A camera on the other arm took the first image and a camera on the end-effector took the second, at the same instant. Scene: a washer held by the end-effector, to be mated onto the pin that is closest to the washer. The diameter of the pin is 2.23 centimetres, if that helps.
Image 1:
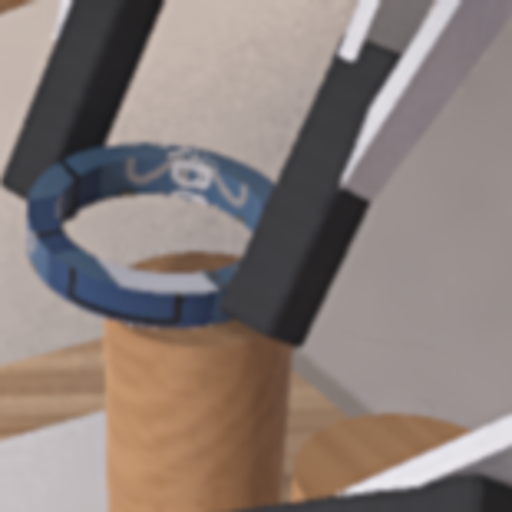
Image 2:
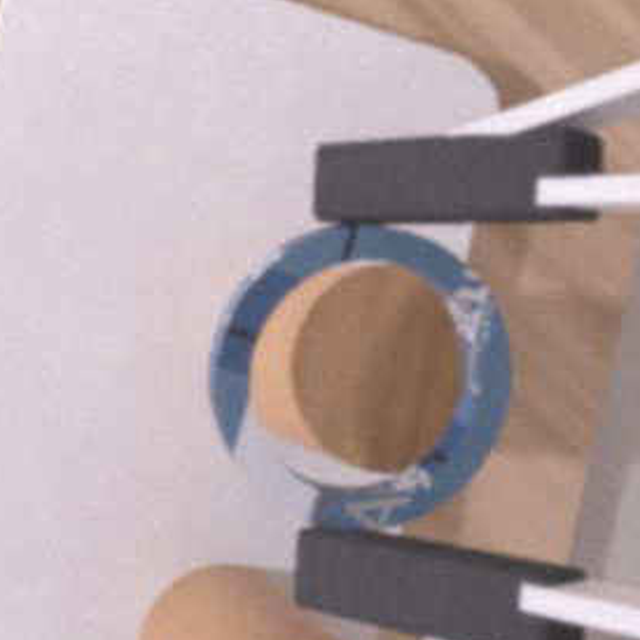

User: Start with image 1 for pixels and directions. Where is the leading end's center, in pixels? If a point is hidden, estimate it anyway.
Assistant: [160, 251]
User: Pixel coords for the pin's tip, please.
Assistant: [200, 297]
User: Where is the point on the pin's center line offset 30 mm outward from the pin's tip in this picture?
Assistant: [209, 27]
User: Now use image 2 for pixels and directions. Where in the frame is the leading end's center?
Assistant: [354, 372]
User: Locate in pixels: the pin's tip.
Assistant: [393, 368]
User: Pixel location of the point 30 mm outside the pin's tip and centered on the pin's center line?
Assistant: [502, 385]
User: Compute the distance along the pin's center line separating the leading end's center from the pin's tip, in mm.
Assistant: 7.9 mm
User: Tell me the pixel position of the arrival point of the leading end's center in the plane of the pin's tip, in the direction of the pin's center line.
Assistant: [333, 368]
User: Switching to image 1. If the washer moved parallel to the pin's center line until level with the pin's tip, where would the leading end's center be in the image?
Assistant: [159, 316]
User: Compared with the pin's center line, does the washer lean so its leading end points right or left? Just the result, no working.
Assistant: left
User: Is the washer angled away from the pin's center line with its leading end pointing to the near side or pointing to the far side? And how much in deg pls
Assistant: far side, 5 deg
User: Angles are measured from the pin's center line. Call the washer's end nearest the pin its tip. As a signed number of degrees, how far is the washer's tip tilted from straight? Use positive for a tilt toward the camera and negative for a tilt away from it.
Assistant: -5°
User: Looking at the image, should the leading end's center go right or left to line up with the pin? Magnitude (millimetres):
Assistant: right, 4.7 mm
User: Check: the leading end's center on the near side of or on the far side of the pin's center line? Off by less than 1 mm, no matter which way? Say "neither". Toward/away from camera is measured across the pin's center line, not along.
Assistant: near side
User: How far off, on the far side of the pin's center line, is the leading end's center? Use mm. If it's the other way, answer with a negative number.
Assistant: -4.6
